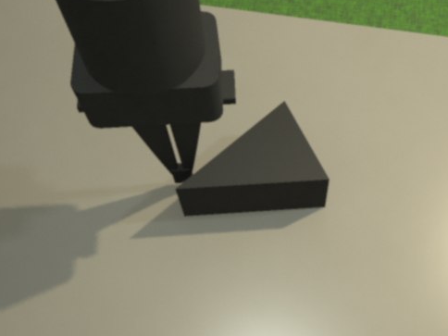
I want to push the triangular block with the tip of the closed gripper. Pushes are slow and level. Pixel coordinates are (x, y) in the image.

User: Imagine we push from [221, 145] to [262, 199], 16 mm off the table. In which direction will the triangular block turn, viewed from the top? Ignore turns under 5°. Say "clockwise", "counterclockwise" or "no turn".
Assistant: counterclockwise
